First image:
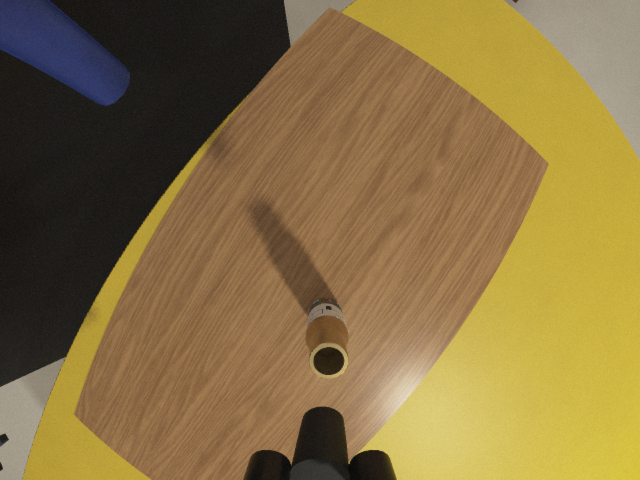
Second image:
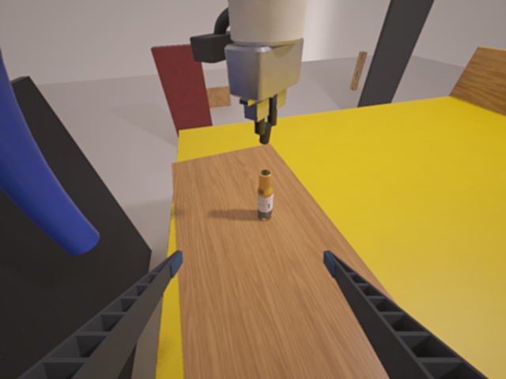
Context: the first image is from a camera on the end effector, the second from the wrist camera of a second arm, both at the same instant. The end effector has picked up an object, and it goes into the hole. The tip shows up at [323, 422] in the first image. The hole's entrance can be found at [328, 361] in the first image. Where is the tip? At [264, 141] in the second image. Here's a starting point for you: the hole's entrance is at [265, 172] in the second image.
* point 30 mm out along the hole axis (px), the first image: [330, 387]
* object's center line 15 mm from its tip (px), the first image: [321, 451]
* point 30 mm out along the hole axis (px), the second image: [265, 156]
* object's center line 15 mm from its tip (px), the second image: [265, 132]
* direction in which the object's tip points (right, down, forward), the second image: [-0.03, 0.66, 0.75]
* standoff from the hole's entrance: 58 mm
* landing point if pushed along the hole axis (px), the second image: [264, 173]
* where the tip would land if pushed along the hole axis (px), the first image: [322, 361]

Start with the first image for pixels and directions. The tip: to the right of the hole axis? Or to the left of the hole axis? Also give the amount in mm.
left, 4 mm

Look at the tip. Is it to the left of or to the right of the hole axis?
left

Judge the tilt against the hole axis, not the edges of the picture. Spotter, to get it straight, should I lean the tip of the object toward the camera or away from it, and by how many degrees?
Away from the camera, 7°

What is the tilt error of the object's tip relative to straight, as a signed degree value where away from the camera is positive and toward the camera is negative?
-7°

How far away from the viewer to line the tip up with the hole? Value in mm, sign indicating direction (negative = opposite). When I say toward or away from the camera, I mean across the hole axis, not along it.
0

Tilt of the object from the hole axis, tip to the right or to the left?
right

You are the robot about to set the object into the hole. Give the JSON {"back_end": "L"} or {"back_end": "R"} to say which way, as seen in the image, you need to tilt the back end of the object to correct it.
{"back_end": "R"}

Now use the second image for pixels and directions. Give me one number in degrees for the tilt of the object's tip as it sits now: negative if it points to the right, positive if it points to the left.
+4°

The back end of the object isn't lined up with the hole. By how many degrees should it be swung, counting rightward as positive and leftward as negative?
-4°
